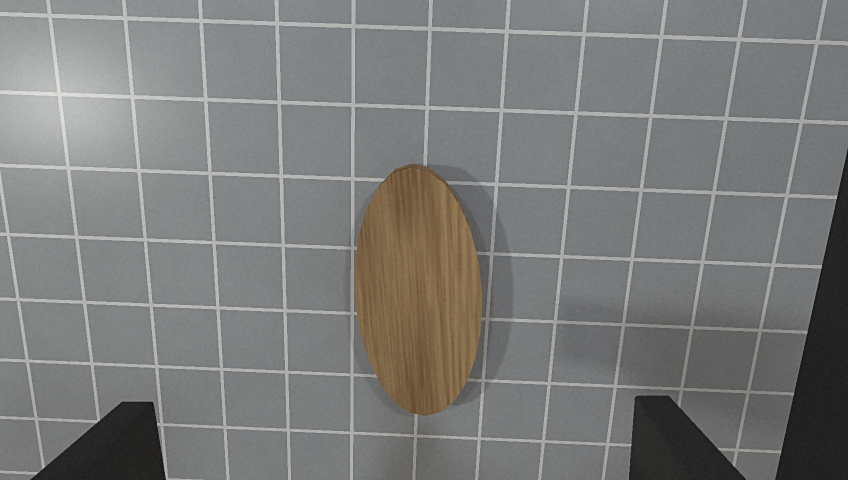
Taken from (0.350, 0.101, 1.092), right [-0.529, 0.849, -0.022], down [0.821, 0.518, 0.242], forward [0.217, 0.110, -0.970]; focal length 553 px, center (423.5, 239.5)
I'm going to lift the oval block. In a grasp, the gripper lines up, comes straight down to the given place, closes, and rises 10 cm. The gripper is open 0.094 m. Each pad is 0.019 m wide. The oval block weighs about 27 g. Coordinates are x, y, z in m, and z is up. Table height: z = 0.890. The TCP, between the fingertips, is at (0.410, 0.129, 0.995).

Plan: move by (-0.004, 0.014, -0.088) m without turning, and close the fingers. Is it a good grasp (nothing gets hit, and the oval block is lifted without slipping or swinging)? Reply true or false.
false
